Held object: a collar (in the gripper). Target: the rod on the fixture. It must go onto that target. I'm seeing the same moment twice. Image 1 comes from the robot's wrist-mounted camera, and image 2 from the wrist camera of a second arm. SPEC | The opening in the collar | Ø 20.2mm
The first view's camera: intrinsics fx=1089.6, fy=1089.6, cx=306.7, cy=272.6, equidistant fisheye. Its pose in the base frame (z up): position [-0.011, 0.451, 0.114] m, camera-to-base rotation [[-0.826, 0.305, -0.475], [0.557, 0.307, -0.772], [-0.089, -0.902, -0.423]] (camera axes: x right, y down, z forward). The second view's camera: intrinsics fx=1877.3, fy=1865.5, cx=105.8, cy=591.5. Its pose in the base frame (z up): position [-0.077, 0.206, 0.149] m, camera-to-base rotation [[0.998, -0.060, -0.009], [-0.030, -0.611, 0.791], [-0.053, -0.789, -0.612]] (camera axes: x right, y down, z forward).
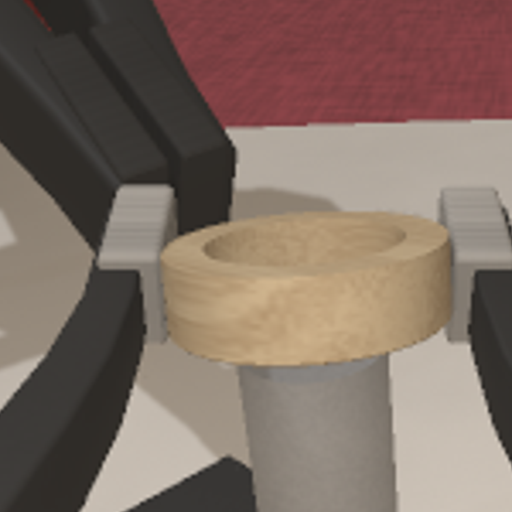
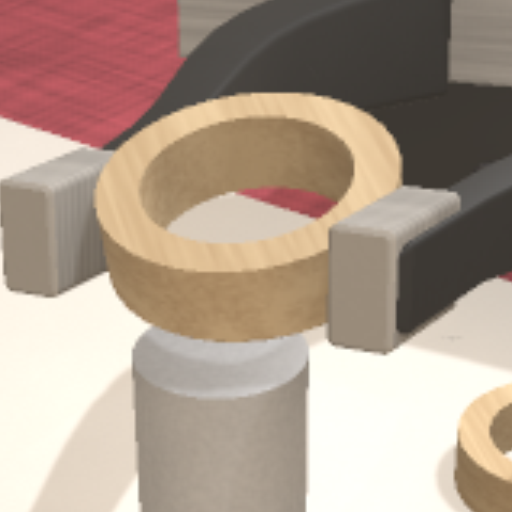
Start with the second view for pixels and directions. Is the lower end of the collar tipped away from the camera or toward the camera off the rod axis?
Away
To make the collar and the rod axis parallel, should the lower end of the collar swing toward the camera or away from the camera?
Toward
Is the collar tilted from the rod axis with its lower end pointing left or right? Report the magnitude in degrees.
Right, 6°
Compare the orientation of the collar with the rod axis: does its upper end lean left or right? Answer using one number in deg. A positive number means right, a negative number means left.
-6
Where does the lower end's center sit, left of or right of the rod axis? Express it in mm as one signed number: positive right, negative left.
3
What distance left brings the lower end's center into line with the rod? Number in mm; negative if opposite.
3
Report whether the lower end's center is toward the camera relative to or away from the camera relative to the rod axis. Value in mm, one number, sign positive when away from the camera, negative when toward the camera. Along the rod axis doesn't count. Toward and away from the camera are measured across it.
7
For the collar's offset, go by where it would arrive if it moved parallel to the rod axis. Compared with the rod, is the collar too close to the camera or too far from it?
Too far
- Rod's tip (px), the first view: [311, 343]
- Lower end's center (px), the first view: [310, 320]
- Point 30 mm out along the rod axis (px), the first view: [284, 79]
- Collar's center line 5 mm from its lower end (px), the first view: [306, 272]
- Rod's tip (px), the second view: [220, 352]
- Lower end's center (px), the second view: [255, 248]
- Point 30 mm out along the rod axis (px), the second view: [214, 50]
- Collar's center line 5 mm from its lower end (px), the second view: [249, 206]
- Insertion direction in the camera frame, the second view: [0.05, 0.79, 0.61]
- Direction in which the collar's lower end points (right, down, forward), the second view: [0.17, 0.68, 0.72]
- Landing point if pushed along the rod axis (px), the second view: [255, 313]
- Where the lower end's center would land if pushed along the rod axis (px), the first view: [316, 380]
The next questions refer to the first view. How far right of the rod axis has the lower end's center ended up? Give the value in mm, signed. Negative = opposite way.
0
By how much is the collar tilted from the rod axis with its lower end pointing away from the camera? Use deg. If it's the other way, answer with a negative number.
-11
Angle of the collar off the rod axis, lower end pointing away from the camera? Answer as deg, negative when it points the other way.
-11
